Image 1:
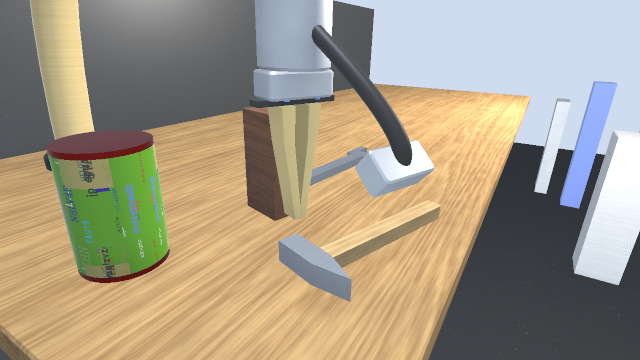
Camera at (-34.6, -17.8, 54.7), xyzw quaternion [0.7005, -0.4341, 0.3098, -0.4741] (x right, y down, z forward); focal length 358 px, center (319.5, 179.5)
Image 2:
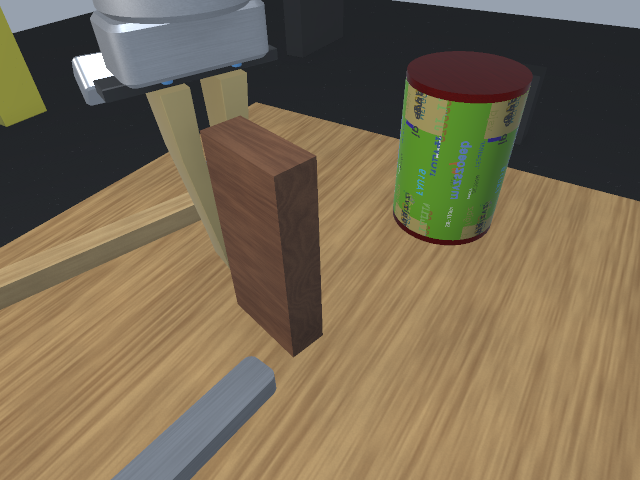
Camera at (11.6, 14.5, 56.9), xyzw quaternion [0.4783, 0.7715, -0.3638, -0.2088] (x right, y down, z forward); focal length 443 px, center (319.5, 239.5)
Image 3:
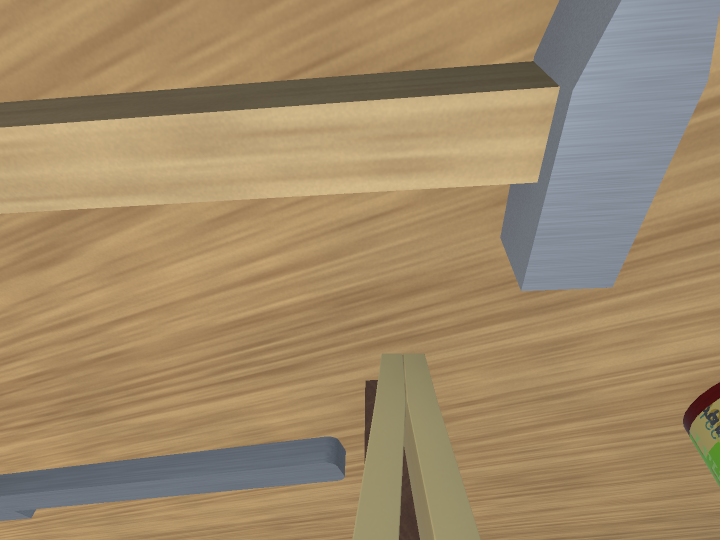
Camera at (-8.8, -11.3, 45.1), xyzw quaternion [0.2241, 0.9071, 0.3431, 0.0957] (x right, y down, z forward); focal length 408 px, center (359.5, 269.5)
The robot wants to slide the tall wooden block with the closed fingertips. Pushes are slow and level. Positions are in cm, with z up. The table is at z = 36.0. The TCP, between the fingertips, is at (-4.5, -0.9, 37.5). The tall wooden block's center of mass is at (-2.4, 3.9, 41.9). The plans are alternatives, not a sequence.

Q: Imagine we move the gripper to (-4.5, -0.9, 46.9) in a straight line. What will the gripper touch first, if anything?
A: Nothing

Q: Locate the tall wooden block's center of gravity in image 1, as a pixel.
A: (267, 163)

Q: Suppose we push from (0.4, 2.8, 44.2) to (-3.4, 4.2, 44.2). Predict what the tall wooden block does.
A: It starts to tip over.

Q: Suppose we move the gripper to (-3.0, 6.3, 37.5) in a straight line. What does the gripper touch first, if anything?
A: The tall wooden block

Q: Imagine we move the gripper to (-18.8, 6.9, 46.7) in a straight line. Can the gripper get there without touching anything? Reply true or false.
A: false

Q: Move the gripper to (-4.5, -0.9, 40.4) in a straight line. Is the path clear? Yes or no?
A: Yes
